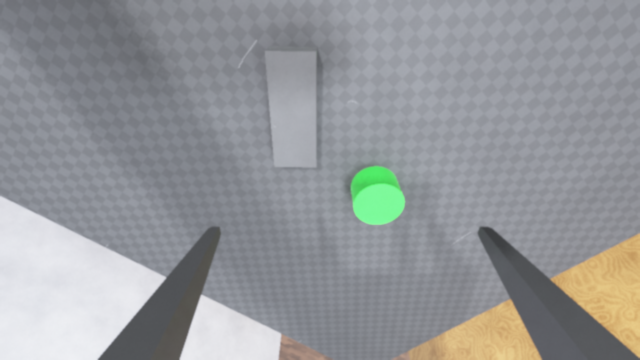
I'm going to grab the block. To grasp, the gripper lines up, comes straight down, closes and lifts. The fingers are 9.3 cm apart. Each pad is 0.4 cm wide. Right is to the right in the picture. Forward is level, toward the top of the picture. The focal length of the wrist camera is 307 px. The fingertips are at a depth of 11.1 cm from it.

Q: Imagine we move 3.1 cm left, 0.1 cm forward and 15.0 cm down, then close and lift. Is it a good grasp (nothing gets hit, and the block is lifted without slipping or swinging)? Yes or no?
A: Yes

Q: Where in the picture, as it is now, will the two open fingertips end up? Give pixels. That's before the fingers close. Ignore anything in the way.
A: [234, 96] and [354, 96]
